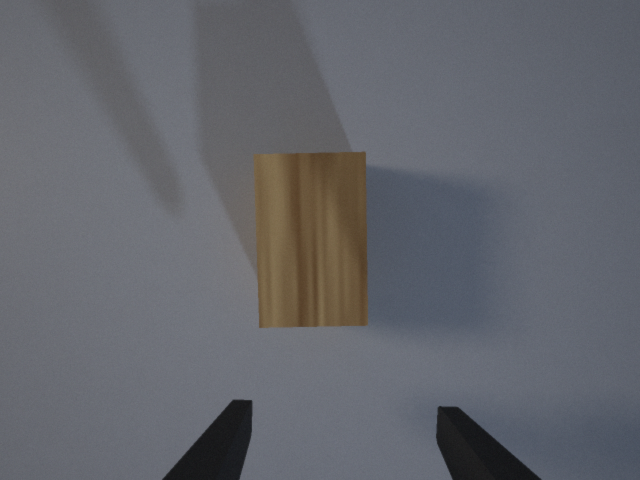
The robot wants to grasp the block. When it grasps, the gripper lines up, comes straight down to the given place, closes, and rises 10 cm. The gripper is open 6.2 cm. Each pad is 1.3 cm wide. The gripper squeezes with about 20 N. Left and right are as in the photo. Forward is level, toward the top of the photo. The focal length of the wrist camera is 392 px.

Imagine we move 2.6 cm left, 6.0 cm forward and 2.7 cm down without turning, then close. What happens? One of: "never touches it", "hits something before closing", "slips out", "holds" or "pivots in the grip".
hits something before closing

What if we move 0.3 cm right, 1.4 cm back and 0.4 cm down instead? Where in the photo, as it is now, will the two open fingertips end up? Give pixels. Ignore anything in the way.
[262, 449] and [440, 455]

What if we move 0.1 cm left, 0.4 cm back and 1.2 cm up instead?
[243, 450] and [445, 457]

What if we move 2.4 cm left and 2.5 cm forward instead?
[179, 343] and [366, 349]
